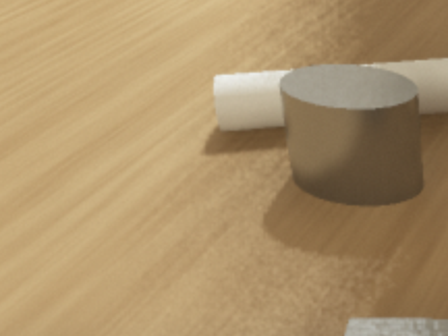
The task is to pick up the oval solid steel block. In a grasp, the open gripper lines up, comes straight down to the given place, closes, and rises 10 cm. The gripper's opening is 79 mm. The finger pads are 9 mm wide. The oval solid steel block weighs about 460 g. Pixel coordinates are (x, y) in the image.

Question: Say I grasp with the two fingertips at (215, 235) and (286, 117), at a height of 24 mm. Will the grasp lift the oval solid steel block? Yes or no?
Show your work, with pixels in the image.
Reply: Way in: a finger hits the oval solid steel block at (295, 76).
Answer: No
